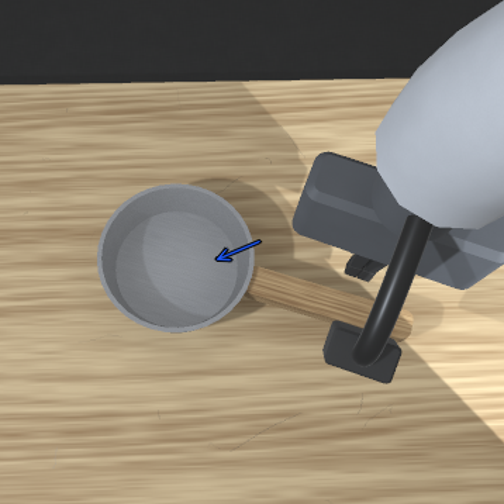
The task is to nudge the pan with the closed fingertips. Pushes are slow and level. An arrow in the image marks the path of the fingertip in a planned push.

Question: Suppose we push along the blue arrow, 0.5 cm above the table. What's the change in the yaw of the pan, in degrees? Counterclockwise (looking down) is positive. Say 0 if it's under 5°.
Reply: 0
